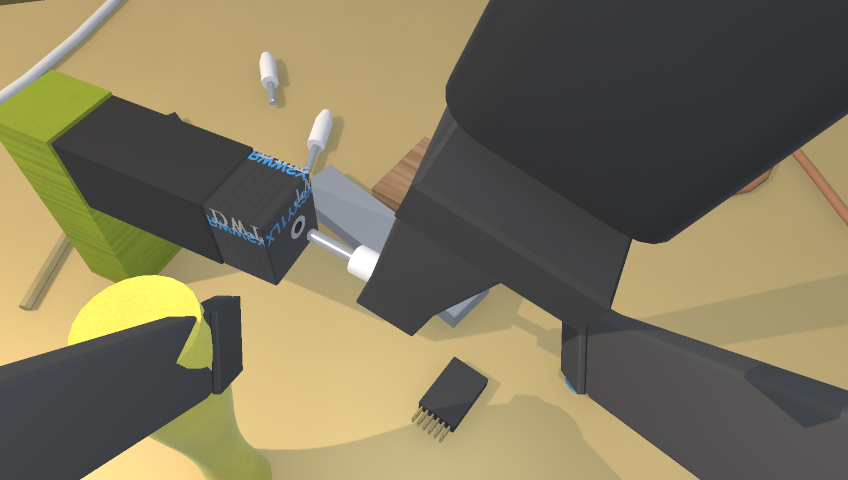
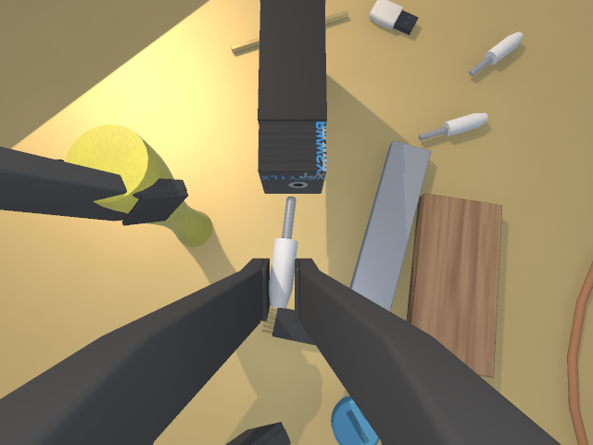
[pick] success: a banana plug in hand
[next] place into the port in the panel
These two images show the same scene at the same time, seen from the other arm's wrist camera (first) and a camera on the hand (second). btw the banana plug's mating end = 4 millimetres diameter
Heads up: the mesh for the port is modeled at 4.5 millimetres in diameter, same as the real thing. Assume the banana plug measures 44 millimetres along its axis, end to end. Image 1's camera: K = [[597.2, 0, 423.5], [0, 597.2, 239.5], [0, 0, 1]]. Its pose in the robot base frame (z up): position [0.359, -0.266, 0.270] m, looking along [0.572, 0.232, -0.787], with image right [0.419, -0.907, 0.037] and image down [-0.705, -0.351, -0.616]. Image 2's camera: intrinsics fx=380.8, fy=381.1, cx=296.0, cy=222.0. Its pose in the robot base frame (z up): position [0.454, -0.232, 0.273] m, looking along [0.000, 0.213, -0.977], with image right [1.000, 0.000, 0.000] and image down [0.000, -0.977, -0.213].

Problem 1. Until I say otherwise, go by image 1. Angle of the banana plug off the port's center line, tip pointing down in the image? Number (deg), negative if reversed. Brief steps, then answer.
Tip at (309, 233)
20 mm back along its center line: (362, 261)
If it were straight, that would be at (365, 256)
The difference has a component of 6.4 px down in the image
At about 3.29 px/mm, that's 6.4 / 3.29 = 1.9 mm
Its rear end leans asin(1.9 / 20) = 5° that way, so its tip points up in the image
=> -5
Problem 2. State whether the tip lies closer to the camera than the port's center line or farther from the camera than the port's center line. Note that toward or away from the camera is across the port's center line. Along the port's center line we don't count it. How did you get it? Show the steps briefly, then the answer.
Image 1: tip at (309, 233), port at (298, 227)
Image 2: tip at (291, 197), port at (298, 184)
Let g be the gap along the axis, d the offset away from image 1's camera, and s the offset downward in image 1
s ≈ 0.6 mm
In image 1 it looks 4.0 mm out along the axis: 0.91 g + 0.42 d = 4.0
In image 2 it looks -2.7 mm across the axis (right is positive): 0.53 d - 0.85 s = -2.7
Solving: g = 6.3 mm, d = -4.1 mm
=> closer
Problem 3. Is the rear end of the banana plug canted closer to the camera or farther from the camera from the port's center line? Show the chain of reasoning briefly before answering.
Tip at (309, 233)
20 mm back along its center line: (362, 261)
If it were straight, that would be at (365, 256)
The difference has a component of 1.2 px closer to the camera
At about 1.02 px/mm, that's 1.2 / 1.02 = 1.2 mm
Its rear end leans asin(1.2 / 20) = 3° that way, so its tip points farther from the camera
=> closer
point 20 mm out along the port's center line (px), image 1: (352, 249)
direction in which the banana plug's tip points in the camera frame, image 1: [-0.85, -0.43, 0.29]
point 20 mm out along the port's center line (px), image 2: (298, 231)
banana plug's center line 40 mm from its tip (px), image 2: (279, 296)
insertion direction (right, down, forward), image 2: [0.00, -0.98, 0.21]
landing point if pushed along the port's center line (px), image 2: (291, 182)
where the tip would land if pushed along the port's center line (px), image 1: (292, 226)
